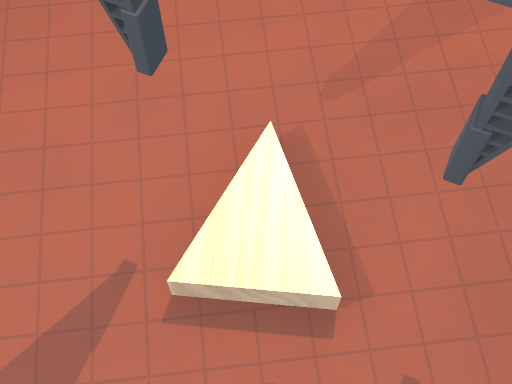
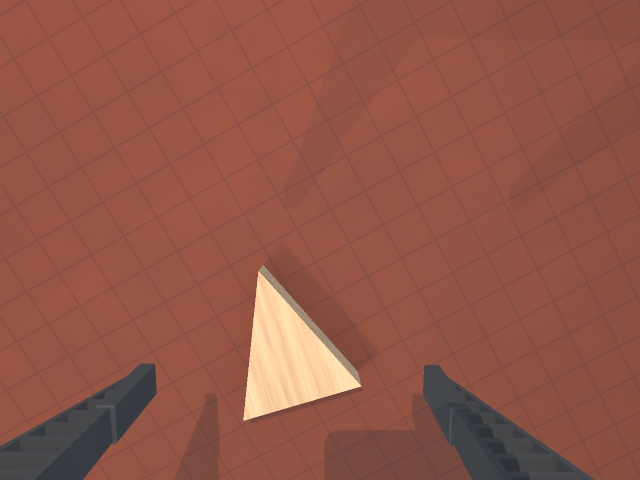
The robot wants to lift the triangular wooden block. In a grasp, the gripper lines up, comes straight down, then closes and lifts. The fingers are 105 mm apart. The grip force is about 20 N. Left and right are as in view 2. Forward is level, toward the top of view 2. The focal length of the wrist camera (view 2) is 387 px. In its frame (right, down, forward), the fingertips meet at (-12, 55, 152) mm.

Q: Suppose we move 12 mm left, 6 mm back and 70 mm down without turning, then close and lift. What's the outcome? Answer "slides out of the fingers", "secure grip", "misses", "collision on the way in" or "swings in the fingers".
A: secure grip

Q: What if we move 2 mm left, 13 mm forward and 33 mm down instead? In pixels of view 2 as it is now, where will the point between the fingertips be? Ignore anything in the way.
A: (290, 320)

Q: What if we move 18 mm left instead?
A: (244, 379)
